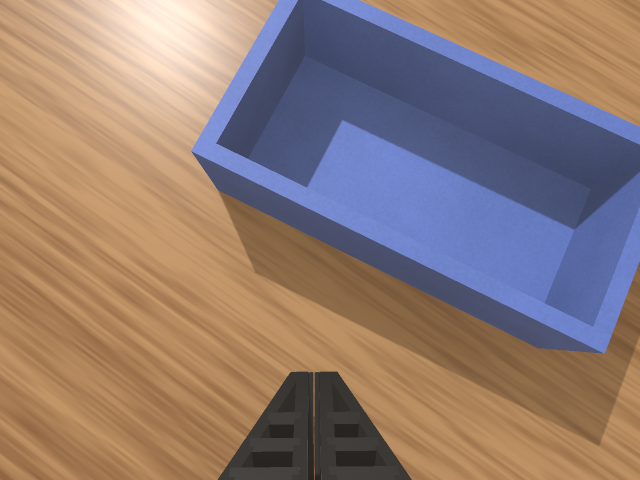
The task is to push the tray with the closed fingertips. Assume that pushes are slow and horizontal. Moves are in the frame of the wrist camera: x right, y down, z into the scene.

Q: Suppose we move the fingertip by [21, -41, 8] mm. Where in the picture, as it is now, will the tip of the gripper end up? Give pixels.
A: [396, 214]

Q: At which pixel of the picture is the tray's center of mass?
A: [420, 175]

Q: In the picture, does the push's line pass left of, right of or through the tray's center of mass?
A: Through it

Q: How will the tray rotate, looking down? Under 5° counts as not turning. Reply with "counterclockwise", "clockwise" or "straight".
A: straight
